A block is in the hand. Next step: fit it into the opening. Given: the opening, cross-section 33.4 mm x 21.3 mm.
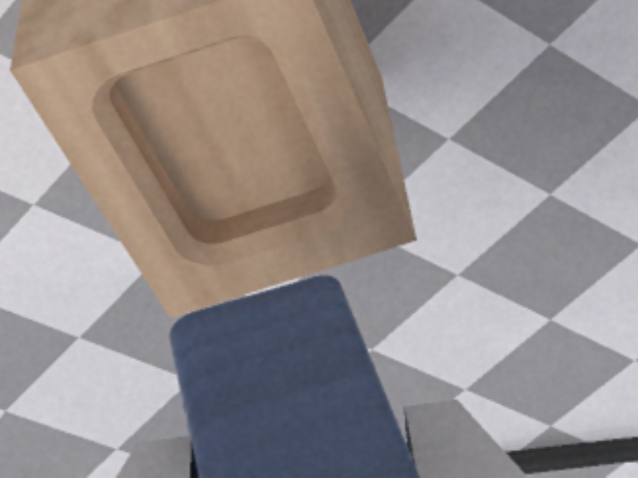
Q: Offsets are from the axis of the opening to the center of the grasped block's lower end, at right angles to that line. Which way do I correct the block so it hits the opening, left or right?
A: left

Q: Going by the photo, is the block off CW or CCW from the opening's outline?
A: It's off 14° CW.

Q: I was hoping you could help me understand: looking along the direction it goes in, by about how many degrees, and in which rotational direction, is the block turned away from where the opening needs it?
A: 14° clockwise

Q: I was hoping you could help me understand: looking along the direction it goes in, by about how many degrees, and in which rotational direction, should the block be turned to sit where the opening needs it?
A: 14° counterclockwise

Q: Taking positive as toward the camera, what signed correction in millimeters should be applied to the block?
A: +10 mm

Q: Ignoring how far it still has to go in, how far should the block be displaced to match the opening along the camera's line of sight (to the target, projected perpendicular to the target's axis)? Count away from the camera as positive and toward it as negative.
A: -10 mm

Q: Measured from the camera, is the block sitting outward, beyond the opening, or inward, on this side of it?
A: Outward

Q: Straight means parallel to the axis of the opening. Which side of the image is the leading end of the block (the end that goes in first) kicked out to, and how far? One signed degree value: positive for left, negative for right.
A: 10°

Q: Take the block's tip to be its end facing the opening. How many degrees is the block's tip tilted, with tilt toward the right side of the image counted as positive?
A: -10°

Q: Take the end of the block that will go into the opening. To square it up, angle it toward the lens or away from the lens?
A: Toward the lens

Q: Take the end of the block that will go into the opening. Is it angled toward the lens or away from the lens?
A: Away from the lens

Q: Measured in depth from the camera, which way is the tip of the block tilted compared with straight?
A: Away from the camera
